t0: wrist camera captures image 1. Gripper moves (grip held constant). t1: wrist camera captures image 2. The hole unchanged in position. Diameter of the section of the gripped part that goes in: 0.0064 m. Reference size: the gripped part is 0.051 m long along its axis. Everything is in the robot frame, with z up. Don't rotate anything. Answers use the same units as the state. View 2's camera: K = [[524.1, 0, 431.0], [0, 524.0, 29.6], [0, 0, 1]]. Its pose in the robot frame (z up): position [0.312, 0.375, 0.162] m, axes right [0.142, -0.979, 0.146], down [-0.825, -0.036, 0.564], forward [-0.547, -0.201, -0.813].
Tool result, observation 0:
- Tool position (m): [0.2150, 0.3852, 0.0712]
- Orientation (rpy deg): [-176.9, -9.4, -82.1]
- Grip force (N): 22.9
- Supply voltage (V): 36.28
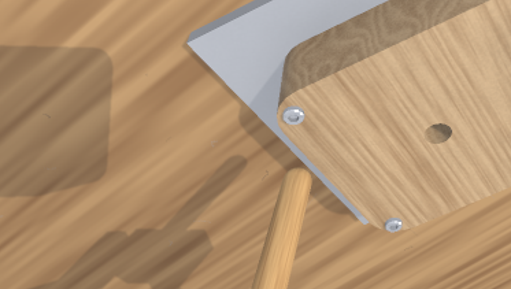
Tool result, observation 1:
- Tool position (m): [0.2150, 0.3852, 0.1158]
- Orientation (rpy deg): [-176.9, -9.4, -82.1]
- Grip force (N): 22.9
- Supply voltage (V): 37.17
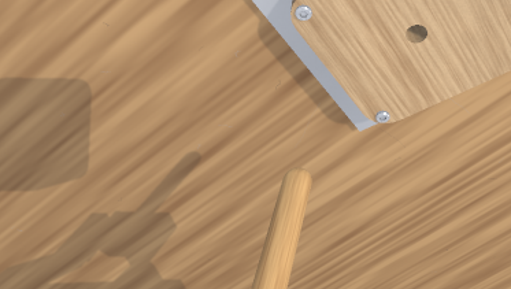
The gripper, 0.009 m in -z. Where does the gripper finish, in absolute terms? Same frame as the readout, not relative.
[0.2150, 0.3852, 0.1068]
